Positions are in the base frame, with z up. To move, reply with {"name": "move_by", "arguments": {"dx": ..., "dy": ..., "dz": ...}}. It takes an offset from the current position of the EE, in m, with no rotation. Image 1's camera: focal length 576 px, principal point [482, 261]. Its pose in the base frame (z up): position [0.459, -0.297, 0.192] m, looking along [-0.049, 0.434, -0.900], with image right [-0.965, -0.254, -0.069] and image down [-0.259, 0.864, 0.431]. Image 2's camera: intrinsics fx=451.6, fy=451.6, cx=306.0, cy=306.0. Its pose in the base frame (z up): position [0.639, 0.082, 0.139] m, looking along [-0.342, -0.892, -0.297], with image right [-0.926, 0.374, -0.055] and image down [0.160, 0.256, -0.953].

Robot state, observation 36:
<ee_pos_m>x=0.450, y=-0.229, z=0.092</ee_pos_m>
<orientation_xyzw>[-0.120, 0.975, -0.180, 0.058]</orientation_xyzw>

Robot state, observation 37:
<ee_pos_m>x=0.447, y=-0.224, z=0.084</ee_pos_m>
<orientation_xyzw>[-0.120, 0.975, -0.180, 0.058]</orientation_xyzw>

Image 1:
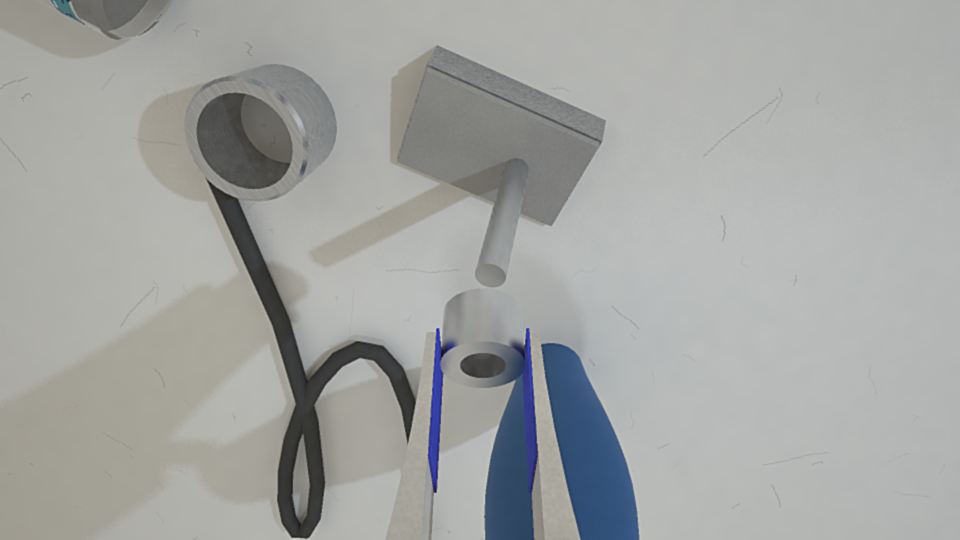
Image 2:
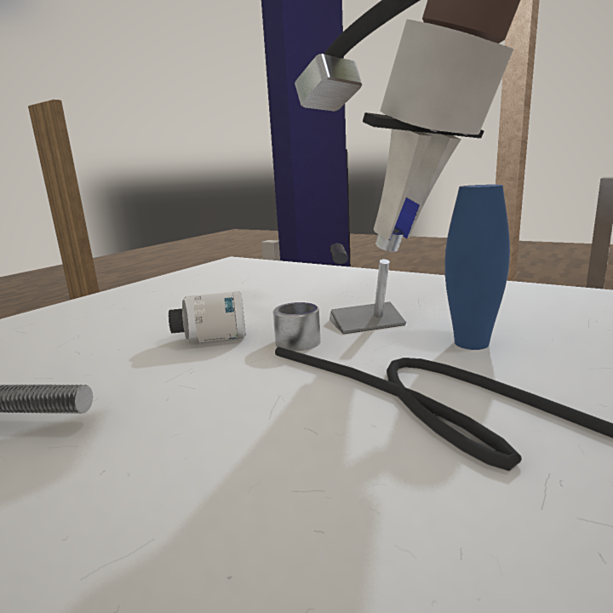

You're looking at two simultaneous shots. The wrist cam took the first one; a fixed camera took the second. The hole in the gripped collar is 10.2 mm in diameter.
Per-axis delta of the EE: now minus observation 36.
x=-0.003, y=0.005, z=-0.008
